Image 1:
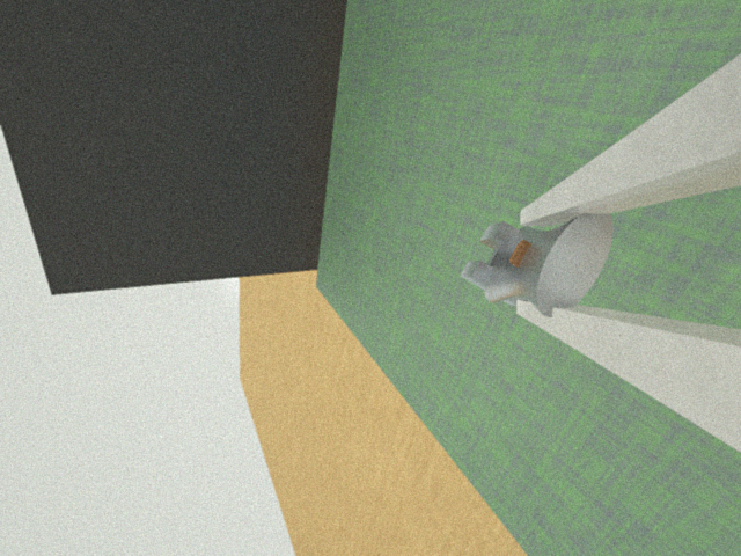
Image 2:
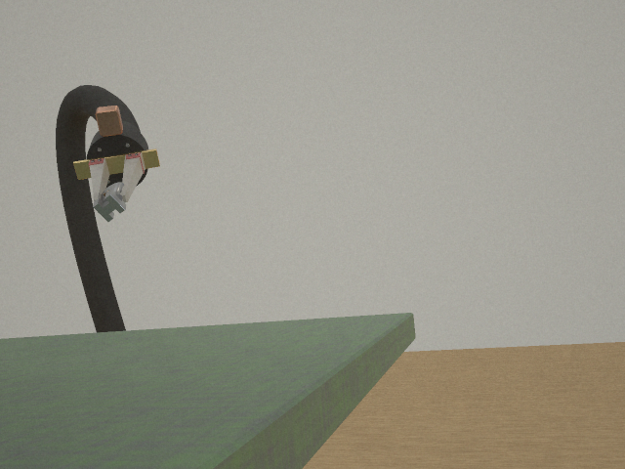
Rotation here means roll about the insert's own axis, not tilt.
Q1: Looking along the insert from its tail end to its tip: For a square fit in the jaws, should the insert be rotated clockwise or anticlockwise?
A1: anticlockwise
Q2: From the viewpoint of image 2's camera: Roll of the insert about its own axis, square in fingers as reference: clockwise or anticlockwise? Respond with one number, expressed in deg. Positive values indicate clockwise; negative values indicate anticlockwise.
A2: -28
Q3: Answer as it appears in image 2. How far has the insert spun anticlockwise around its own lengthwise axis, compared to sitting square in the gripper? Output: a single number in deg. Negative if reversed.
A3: 28
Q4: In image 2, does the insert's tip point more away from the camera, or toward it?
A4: toward
